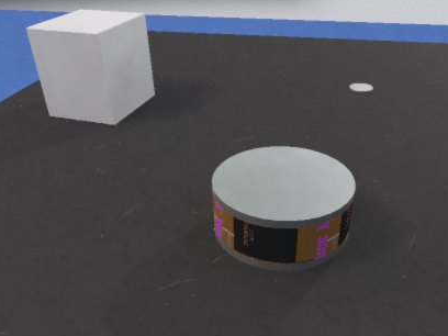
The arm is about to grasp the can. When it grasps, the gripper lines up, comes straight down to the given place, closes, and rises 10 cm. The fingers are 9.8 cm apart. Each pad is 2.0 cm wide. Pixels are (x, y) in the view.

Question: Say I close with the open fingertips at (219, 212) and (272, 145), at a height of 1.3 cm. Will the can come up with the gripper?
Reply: No
